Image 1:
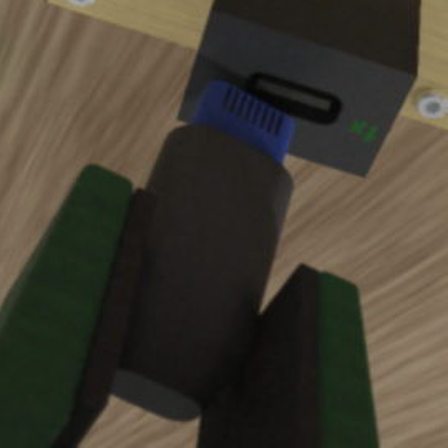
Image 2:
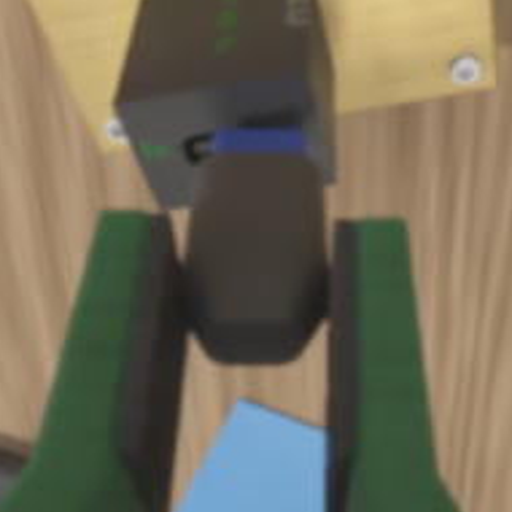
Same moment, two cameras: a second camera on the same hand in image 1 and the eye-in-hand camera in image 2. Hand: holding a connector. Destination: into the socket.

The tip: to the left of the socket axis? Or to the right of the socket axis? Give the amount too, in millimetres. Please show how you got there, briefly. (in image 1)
Tip at (248, 108), socket at (292, 99)
Gap along the axis ≈ 2.4 mm
Pushed straight in, it lands at (252, 95)
Its miss has a component of 40.1 px to the left
Scale that way ≈ 8.22 px/mm
Offset = 40.1 / 8.22 = 4.9 mm
Answer: Left, 4.9 mm
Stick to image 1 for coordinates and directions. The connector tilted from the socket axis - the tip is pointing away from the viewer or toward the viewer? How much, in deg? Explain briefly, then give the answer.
If it were straight, the connector would be seen about 43° from end-on
It's seen about 49° from end-on
Its tail end leans 49 - 43 = 6° away from the viewer, so its tip points toward the viewer
Answer: Toward, 6°
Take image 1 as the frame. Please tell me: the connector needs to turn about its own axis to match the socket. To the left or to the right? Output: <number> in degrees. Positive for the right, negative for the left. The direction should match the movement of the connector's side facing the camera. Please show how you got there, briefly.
Across its tip, its midline runs from (206, 85) to (290, 131)
Matched to the socket, that would run from (202, 92) to (294, 124)
So it's rolled about 13° to the right
Answer: -13
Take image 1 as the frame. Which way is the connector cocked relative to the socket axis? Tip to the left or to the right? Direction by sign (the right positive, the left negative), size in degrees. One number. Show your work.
Tip at (248, 108)
30 mm back along its center line: (171, 330)
If it were straight, that would be at (195, 318)
The difference has a component of 21.1 px to the left
At about 10.46 px/mm, that's 21.1 / 10.46 = 2.0 mm
Its tail end leans asin(2.0 / 30) = 4° that way, so its tip points to the right
Answer: 4
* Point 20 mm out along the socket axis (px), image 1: (267, 224)
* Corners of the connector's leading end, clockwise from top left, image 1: (214, 74), (299, 121), (280, 140), (198, 96)
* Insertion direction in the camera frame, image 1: [0.11, -0.61, 0.78]
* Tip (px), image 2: (260, 144)
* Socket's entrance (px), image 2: (228, 146)
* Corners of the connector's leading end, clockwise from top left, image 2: (213, 127), (306, 128), (305, 160), (215, 159)
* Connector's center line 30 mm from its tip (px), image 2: (254, 297)
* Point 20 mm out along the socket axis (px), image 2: (216, 254)
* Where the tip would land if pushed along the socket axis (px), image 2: (261, 132)
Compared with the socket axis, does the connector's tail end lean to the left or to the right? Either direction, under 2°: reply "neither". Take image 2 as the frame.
neither
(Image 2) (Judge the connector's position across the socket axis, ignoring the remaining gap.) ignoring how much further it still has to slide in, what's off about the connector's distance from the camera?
it's too close
